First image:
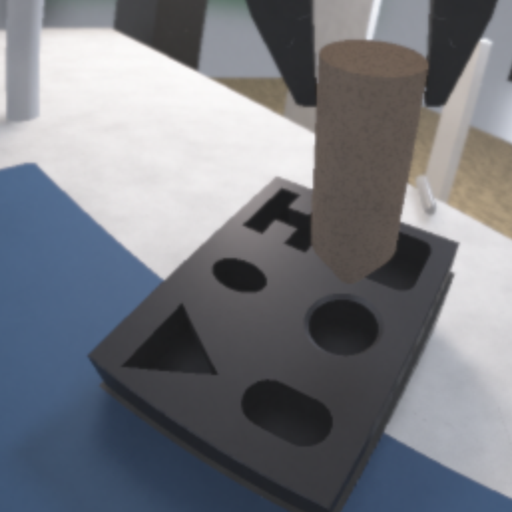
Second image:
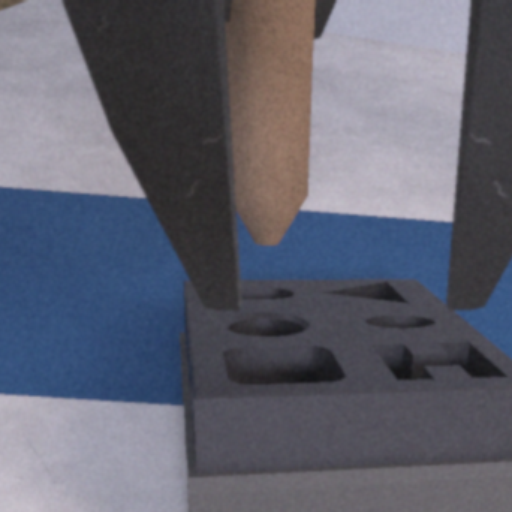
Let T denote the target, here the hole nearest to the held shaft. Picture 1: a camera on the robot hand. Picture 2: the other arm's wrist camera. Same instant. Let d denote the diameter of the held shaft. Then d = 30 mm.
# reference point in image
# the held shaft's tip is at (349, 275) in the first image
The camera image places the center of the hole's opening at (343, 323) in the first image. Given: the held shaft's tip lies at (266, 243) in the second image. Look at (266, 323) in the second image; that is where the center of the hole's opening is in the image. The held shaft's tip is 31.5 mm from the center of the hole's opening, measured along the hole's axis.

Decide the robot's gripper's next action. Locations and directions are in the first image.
It's lined up and straight, so push it straight in.
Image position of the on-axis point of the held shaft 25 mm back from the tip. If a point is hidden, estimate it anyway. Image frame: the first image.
(355, 225)
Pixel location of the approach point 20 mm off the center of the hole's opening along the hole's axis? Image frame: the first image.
(347, 294)
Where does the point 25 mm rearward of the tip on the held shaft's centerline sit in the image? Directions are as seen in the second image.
(267, 173)
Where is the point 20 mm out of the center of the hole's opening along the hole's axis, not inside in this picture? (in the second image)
(266, 273)
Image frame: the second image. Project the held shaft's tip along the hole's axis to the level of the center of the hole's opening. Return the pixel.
(266, 324)
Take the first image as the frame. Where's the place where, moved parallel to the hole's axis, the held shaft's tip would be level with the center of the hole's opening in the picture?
(344, 323)
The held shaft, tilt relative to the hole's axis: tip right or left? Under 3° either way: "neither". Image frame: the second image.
neither
